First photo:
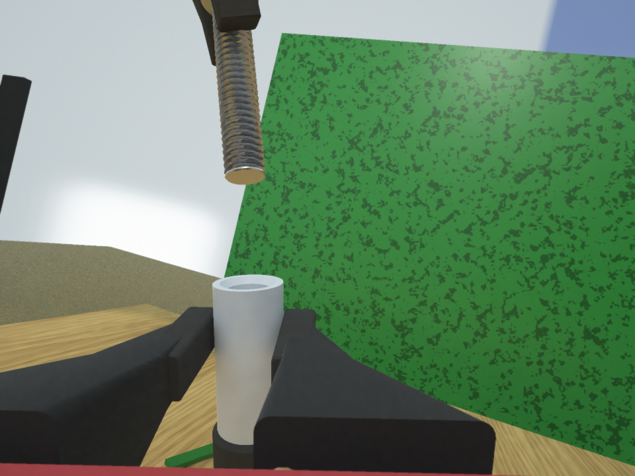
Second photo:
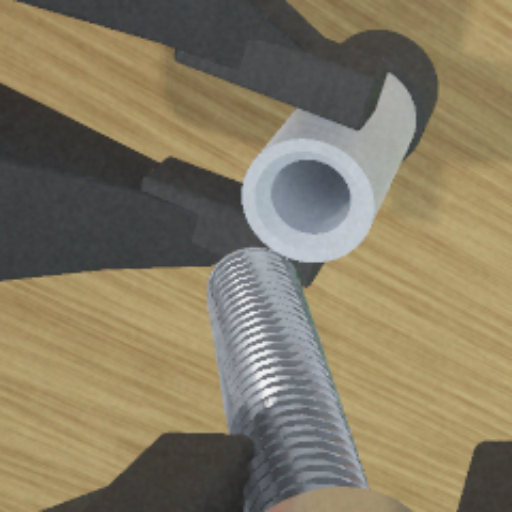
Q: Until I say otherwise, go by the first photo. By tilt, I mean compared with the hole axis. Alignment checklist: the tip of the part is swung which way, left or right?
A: right
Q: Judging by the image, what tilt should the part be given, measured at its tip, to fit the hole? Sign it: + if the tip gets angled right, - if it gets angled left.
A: -3°
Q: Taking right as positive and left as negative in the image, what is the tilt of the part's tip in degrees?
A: 3°
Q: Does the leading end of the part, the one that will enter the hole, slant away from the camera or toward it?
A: toward
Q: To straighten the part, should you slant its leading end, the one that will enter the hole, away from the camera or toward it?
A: away
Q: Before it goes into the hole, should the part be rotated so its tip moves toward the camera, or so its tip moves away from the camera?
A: It should be rotated so its tip moves away from the camera.
